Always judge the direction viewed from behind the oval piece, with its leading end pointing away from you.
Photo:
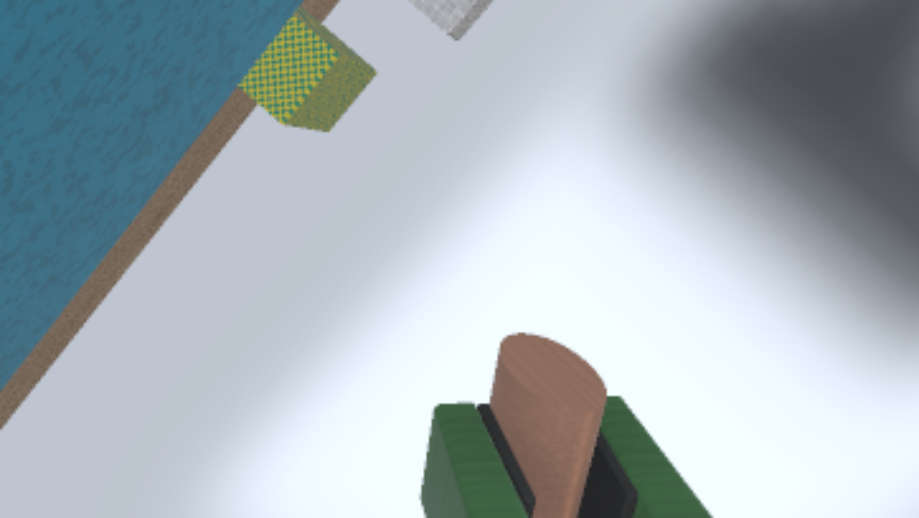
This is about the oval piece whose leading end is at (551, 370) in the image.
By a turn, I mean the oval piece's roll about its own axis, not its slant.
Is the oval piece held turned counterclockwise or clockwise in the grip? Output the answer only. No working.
Clockwise
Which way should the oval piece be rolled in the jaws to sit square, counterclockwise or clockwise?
Counterclockwise
